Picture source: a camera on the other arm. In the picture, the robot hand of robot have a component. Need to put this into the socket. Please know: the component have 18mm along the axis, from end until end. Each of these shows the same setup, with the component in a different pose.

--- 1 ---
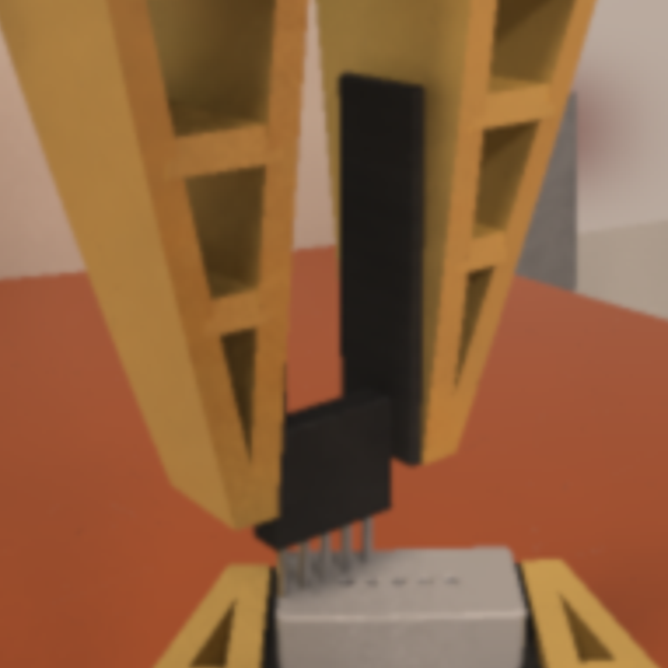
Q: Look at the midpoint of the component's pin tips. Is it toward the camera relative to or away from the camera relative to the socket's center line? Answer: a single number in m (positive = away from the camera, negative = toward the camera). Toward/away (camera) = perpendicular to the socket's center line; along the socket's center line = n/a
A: -0.0002
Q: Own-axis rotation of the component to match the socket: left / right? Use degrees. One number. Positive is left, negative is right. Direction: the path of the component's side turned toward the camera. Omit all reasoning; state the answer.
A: 38

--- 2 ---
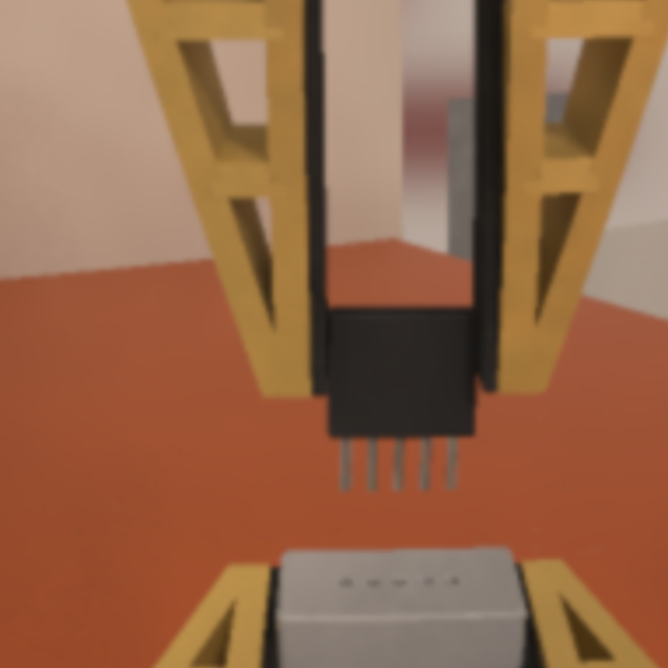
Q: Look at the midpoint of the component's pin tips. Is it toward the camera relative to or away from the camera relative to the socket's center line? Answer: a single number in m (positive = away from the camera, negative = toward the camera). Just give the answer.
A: 0.0021
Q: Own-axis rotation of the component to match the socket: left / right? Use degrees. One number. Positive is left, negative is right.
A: 3

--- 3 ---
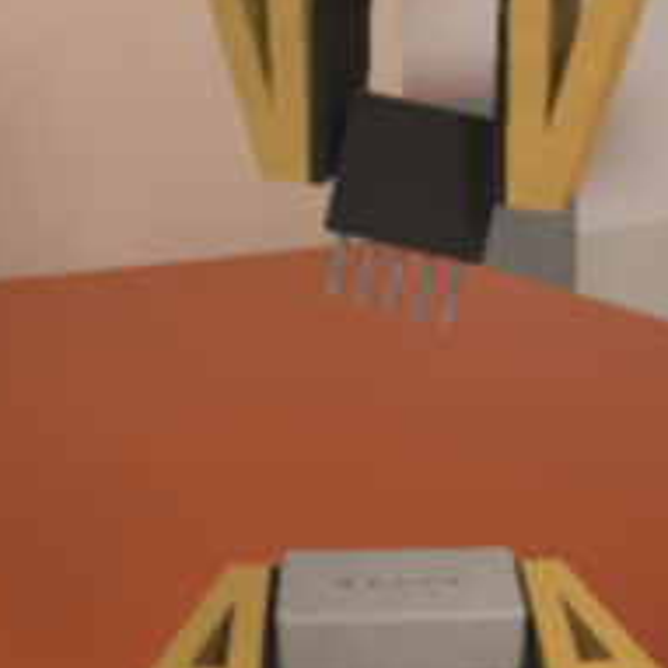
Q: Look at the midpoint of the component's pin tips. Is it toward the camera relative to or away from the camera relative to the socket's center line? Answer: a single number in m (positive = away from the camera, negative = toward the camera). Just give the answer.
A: -0.0037
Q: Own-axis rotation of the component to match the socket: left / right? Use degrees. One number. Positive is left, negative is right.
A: -7

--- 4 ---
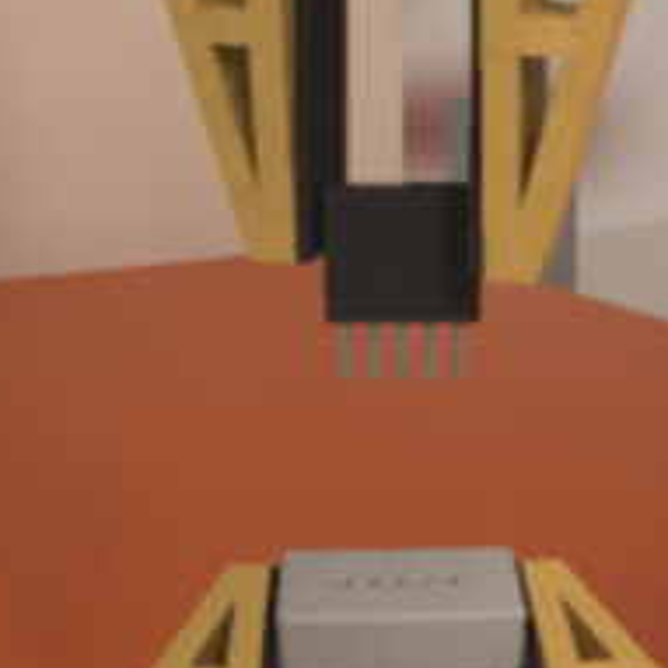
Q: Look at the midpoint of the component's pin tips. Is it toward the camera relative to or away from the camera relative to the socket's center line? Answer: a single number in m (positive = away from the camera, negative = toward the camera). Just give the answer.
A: 0.0000
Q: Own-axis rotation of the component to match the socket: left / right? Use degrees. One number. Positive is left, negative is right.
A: 0
